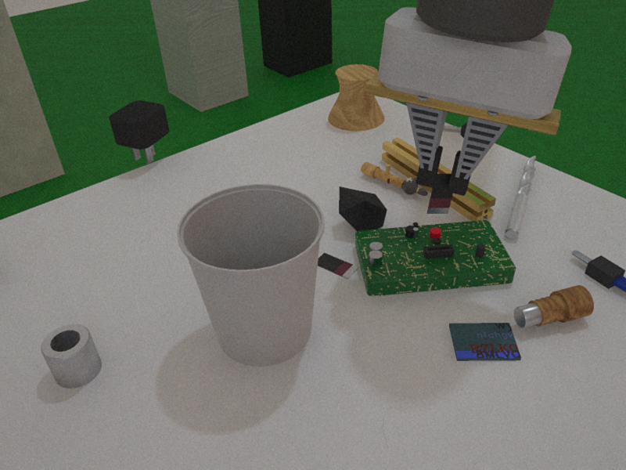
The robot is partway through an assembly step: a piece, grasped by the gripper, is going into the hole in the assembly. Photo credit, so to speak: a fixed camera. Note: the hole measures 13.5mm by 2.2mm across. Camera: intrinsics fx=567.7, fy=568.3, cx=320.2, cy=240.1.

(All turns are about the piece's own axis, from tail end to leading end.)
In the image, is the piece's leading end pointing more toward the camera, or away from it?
Away

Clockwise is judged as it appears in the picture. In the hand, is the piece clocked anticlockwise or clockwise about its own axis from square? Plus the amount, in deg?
Anticlockwise, 29°
